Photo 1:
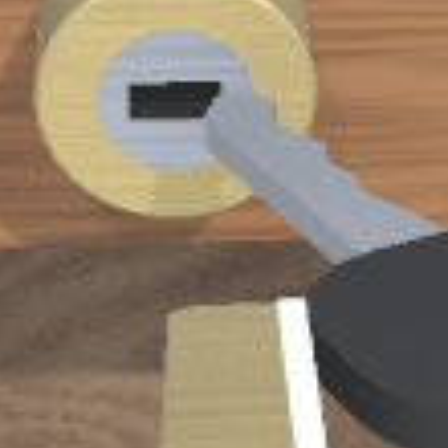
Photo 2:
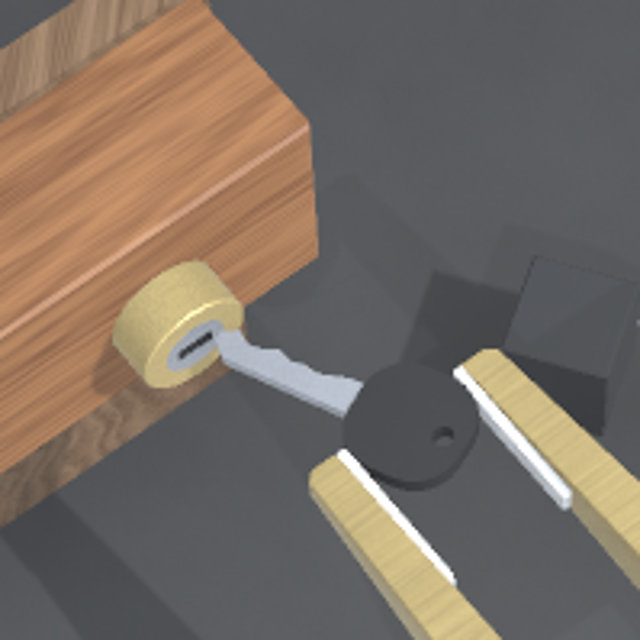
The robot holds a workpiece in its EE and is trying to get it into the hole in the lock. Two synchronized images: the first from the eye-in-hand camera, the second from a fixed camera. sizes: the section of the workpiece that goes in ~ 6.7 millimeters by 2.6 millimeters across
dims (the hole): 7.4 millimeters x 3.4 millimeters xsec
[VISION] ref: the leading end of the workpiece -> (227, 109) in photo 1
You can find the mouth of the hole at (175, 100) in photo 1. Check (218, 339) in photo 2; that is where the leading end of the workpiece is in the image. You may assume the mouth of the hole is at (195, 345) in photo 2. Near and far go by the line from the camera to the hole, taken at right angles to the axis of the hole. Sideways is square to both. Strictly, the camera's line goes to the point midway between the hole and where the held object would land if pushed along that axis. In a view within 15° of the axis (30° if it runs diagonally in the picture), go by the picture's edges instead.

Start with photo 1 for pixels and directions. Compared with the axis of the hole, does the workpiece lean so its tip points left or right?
left
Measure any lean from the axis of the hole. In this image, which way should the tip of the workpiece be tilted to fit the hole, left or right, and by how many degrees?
Right, 23 degrees
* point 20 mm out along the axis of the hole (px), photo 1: (183, 237)
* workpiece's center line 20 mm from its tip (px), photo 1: (347, 211)
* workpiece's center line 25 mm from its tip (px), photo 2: (337, 393)
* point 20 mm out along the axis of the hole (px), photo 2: (261, 423)
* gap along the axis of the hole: 1.7 mm
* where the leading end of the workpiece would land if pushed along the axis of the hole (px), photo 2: (212, 333)
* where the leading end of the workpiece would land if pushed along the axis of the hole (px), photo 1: (226, 98)
